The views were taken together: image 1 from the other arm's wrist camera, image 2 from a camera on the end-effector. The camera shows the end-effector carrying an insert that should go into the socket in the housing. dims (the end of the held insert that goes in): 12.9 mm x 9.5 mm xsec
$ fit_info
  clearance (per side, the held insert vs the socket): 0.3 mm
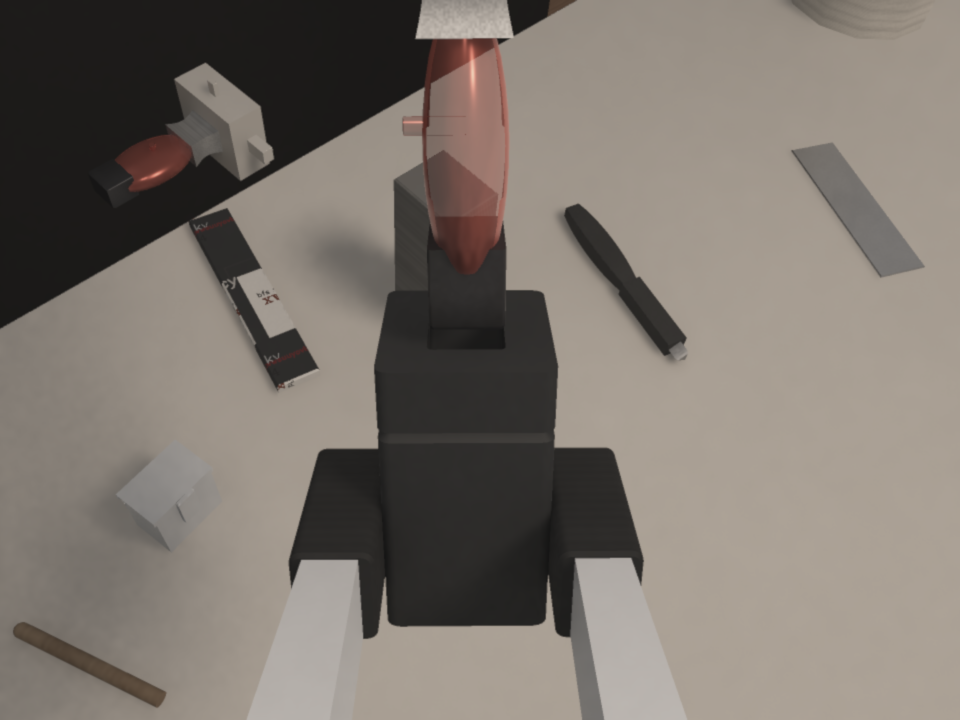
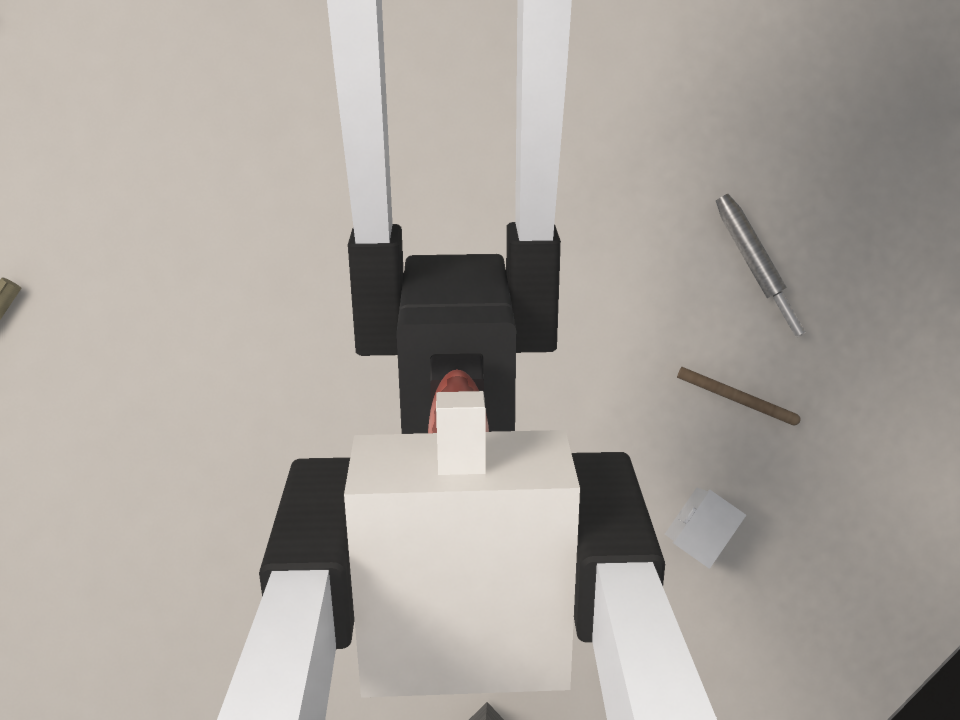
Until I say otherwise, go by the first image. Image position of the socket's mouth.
x=466, y=327
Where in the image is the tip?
x=467, y=309
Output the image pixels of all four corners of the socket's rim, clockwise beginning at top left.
x=430, y=307, x=502, y=307, x=505, y=349, x=426, y=349
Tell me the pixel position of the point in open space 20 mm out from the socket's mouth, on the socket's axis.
x=465, y=181
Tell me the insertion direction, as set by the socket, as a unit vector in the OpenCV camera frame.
[-0.01, 0.89, 0.45]
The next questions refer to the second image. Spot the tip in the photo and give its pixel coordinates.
x=456, y=384
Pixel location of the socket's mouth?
x=457, y=385
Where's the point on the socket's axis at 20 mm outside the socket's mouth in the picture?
x=458, y=436
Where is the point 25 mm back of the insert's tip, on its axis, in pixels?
x=459, y=452
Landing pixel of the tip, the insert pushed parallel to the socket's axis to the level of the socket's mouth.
x=456, y=376
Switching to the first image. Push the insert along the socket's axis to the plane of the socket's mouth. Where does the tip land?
x=467, y=333
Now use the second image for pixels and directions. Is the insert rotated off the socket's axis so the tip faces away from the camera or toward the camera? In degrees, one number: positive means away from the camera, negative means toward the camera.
0
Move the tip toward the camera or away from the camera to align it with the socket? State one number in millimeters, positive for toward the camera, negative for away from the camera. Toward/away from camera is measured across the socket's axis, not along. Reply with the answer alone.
-1.8
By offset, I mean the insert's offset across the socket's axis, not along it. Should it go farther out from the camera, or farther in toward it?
Farther out from the camera, 1.8 mm.
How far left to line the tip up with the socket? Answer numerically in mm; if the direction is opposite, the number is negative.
-0.1
